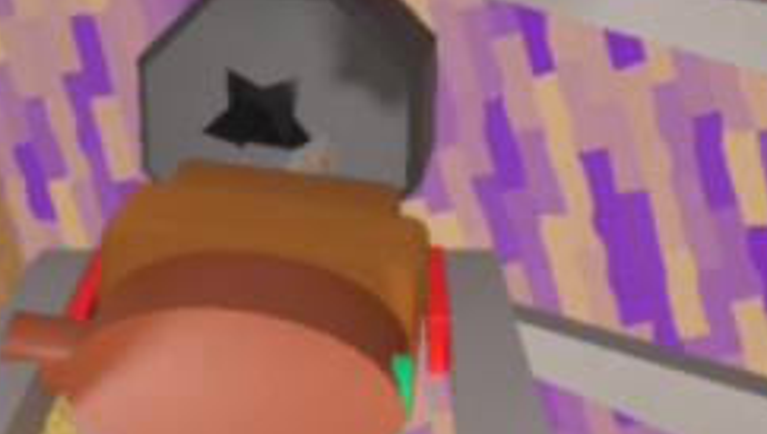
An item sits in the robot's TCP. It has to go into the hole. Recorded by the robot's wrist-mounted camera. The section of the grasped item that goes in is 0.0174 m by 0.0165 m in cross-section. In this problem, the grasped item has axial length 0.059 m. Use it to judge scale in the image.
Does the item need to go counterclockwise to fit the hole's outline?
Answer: No

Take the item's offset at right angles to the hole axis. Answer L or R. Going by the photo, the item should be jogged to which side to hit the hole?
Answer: L

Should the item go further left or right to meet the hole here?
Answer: left

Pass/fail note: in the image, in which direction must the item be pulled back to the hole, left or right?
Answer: Left

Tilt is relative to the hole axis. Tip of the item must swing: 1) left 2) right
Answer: 2

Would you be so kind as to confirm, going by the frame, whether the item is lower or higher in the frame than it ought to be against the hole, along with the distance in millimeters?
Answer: Higher, 1 mm

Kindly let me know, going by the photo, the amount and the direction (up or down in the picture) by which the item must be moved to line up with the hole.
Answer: Down, 1 mm

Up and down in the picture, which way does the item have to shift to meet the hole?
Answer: Down

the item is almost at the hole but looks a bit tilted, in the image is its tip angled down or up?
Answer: its tip is angled down.
